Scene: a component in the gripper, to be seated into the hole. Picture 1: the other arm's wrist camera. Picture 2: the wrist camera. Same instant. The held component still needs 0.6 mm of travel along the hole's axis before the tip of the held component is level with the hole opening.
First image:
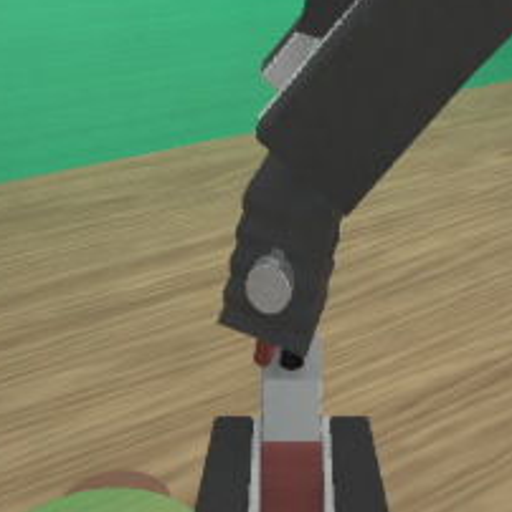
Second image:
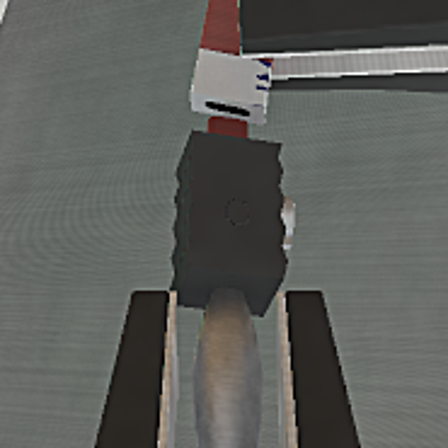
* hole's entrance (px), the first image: x=291, y=356
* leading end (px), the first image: x=266, y=351
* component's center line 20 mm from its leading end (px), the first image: x=298, y=190
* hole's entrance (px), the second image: x=227, y=108
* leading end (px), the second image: x=227, y=121
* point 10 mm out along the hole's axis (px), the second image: x=214, y=184
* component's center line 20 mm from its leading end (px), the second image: x=227, y=274
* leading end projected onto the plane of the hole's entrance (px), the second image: x=228, y=117
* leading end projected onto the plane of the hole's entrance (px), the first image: x=266, y=357
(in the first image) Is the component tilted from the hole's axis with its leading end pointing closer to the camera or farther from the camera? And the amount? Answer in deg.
11° farther
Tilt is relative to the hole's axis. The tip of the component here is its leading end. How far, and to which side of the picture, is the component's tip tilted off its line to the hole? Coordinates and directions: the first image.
12° to the left
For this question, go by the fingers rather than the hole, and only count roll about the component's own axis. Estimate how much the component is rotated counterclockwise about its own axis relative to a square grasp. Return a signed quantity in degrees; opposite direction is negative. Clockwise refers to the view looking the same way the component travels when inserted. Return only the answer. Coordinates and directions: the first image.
-14
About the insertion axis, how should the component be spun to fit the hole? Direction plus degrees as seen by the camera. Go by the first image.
CCW 13°
